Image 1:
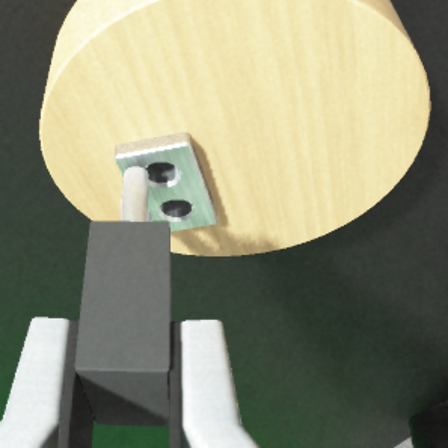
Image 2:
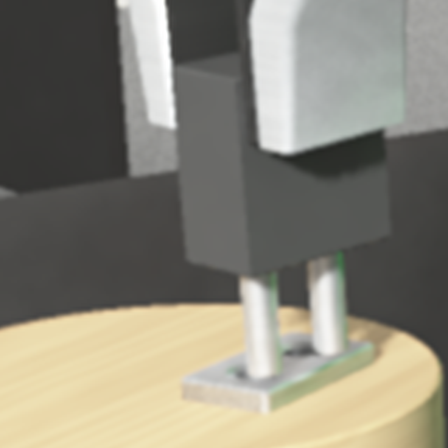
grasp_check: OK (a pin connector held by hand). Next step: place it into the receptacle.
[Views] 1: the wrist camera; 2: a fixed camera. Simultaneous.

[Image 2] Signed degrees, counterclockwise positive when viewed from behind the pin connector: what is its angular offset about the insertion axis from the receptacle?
-14.0
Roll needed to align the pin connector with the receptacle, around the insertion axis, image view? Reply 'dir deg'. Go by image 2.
ccw 14.0
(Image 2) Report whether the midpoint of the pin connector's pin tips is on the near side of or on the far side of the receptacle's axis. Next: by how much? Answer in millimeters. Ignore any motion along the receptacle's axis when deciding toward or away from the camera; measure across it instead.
5.8 mm to the near side
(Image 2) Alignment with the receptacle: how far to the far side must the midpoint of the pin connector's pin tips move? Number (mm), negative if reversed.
5.8
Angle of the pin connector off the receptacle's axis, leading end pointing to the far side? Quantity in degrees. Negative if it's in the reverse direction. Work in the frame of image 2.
2.3
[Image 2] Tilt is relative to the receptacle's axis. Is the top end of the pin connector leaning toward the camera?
Yes
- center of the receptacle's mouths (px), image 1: (169, 193)
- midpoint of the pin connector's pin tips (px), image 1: (138, 195)
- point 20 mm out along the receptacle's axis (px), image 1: (170, 280)
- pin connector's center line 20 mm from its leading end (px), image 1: (133, 281)
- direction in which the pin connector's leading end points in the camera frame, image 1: [0.00, -0.63, 0.78]
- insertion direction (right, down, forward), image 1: [-0.01, -0.66, 0.75]
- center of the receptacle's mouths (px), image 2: (279, 359)
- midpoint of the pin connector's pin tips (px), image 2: (298, 359)
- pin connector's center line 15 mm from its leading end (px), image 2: (291, 256)
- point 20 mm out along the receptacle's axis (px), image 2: (272, 221)
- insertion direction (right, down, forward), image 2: [-0.02, 0.95, 0.31]
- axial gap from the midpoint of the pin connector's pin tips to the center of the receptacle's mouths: 1.6 mm
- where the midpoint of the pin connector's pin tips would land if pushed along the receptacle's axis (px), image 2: (299, 370)
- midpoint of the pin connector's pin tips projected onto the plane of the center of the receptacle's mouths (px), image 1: (138, 189)
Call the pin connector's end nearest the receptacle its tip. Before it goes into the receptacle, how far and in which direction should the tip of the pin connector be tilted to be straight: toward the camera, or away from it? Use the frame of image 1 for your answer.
2.5° toward the camera
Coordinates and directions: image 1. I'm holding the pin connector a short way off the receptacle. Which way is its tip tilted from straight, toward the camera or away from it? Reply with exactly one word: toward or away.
away
